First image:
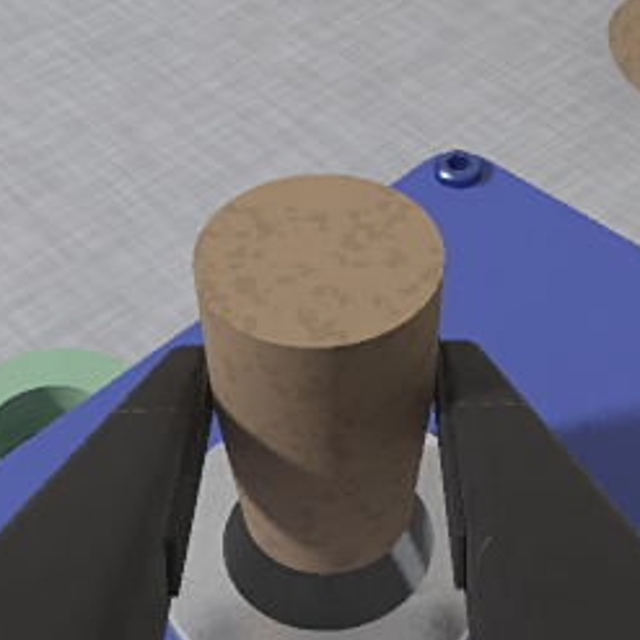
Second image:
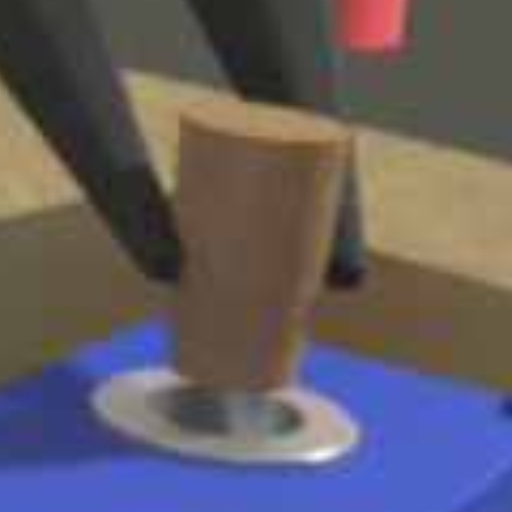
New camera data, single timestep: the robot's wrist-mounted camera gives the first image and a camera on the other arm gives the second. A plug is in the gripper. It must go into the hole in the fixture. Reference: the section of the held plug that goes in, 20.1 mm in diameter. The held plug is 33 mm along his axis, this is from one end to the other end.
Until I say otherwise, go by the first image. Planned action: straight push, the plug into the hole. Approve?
Yes. It's lined up and straight, so push it straight in.
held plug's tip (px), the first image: [328, 502]
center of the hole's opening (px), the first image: [328, 538]
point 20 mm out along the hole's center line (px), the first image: [323, 404]
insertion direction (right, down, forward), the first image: [0.00, 0.79, 0.61]
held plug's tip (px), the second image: [231, 372]
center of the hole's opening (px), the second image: [226, 410]
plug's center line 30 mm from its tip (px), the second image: [262, 146]
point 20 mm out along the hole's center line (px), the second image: [246, 262]
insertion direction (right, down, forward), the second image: [-0.10, 0.89, 0.43]
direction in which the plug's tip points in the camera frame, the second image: [-0.10, 0.89, 0.44]
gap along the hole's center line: 5 mm
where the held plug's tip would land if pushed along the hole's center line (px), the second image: [226, 411]
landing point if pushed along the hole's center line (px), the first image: [329, 535]

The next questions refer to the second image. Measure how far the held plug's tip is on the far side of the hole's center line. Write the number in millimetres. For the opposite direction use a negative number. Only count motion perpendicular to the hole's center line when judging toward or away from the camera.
0
